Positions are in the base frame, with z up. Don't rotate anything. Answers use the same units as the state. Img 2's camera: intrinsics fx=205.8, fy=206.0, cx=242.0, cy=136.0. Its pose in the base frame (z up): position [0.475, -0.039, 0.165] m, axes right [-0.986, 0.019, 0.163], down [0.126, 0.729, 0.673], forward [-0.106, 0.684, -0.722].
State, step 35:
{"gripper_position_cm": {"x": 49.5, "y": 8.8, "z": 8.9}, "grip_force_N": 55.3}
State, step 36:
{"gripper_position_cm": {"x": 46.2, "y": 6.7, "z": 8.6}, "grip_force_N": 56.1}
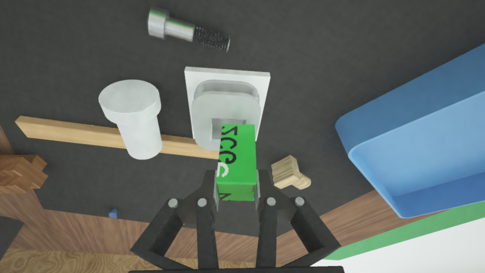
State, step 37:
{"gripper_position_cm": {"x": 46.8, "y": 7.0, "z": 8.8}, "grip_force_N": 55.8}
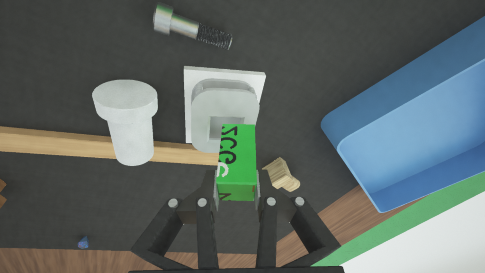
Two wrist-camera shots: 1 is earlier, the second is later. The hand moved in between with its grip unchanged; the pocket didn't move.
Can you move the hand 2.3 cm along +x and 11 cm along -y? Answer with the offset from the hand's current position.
{"x": 2.3, "y": -11.0, "z": 0.0}
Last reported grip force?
55.8 N
